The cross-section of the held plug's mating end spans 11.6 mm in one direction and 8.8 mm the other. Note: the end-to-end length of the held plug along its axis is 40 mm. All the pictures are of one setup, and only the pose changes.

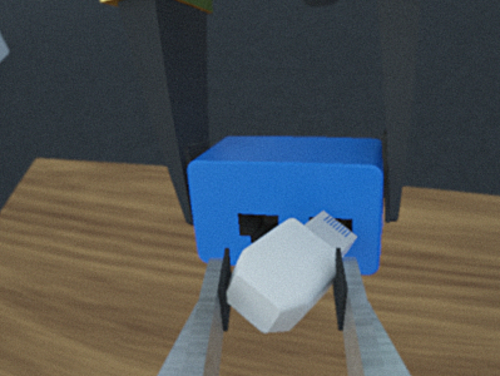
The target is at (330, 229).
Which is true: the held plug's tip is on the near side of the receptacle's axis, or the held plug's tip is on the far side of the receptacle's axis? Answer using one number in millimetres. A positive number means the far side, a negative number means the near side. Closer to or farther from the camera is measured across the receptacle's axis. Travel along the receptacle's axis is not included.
-0.9

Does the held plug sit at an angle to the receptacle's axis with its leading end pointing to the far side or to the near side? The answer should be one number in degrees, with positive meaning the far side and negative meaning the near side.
-5
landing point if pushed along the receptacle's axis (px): (336, 228)
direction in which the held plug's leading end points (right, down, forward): [0.49, -0.35, 0.80]

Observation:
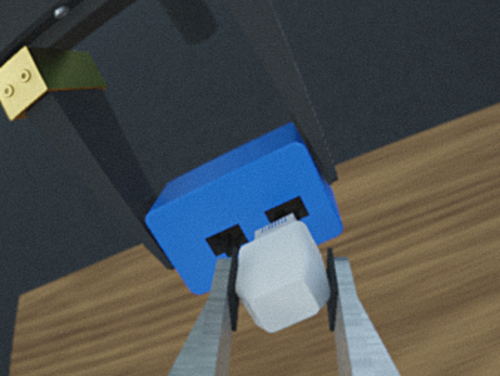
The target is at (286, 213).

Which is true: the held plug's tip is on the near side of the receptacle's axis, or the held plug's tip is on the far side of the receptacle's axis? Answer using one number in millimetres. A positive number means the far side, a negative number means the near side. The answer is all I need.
0.3

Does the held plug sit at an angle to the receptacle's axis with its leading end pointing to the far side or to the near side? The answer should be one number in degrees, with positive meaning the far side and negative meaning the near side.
3
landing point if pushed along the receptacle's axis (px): (279, 214)
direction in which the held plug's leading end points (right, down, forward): [-0.08, -0.34, 0.94]

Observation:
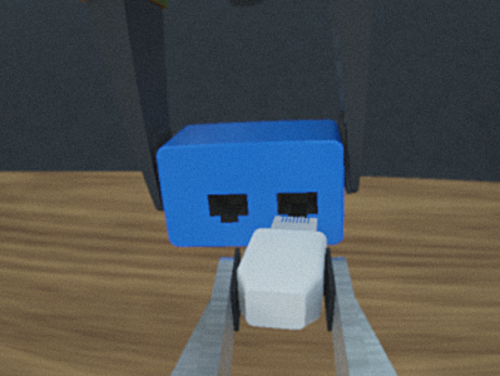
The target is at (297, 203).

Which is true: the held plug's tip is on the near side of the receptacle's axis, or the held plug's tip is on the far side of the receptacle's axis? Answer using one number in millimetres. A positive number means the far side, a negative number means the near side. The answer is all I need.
2.9

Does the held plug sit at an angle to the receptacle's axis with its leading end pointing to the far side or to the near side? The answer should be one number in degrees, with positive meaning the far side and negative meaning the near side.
0
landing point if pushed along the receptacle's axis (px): (297, 212)
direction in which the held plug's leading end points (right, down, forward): [0.09, -0.39, 0.92]

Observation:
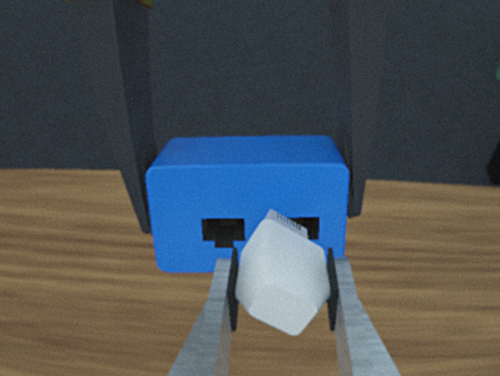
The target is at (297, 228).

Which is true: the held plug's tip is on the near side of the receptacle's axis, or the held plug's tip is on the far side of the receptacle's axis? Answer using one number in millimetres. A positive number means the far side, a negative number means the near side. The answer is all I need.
-1.0

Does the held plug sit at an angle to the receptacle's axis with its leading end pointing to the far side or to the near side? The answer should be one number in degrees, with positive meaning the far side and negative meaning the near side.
1
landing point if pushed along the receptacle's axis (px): (282, 227)
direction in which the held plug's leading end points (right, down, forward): [-0.04, -0.39, 0.92]

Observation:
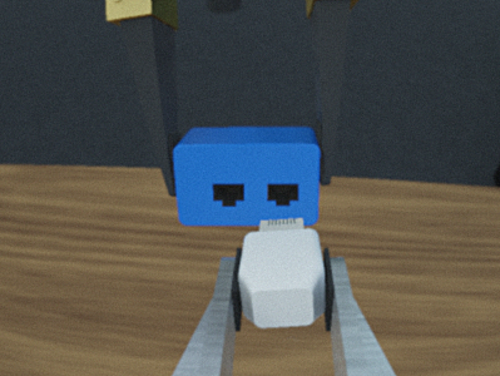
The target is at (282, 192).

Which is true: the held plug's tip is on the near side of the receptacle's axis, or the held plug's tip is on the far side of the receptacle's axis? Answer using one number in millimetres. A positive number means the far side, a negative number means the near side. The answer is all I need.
-6.9

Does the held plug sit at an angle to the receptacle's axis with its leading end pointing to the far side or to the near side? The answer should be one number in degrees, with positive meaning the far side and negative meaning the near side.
1
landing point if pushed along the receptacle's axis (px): (282, 175)
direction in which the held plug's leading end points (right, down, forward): [-0.04, -0.36, 0.93]

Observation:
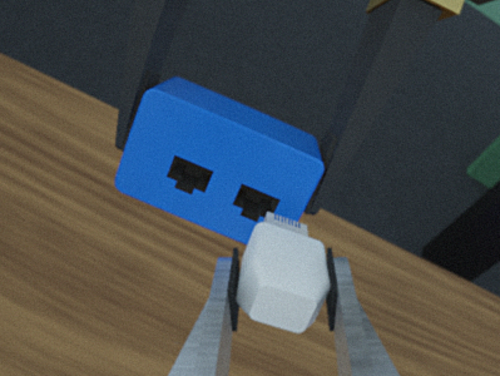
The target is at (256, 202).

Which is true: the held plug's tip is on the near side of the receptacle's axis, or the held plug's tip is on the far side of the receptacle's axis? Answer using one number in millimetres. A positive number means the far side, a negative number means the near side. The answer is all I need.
4.3

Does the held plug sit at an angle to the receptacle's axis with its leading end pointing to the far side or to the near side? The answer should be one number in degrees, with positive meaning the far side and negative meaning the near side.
0
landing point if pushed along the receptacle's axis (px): (282, 217)
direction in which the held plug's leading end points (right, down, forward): [-0.04, -0.38, 0.92]
